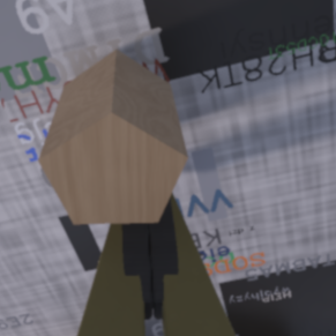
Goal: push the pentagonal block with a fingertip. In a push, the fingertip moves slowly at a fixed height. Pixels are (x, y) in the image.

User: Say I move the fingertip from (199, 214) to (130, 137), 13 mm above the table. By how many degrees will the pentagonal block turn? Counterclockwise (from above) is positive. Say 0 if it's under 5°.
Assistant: 0
